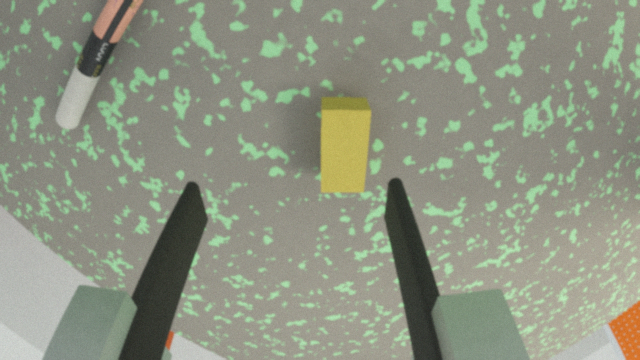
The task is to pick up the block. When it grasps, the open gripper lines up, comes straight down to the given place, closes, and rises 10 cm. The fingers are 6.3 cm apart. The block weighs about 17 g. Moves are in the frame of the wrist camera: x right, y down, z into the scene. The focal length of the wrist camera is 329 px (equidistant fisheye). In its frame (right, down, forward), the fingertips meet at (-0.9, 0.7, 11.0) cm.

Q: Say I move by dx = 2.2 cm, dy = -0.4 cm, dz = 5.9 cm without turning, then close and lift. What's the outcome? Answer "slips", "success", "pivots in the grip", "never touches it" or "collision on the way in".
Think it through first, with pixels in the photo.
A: Open fingertips: (283, 187) and (403, 185)
Their height above the table: 2.0 cm
Way in: clear.
Between the pads: nothing. They close 0.2 cm short of it.
Answer: never touches it

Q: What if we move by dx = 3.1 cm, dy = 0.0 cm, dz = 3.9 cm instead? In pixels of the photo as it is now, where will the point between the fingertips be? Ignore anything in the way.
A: (367, 196)

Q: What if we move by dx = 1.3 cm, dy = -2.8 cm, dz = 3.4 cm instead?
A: (328, 132)

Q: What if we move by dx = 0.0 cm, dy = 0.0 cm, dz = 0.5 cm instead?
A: (293, 201)

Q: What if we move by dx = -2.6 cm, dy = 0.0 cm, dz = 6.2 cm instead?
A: (253, 194)

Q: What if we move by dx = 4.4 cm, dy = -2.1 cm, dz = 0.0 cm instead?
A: (420, 139)

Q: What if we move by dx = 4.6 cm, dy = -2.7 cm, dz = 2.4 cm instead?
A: (408, 132)

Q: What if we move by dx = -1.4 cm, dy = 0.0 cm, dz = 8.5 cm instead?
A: (280, 192)
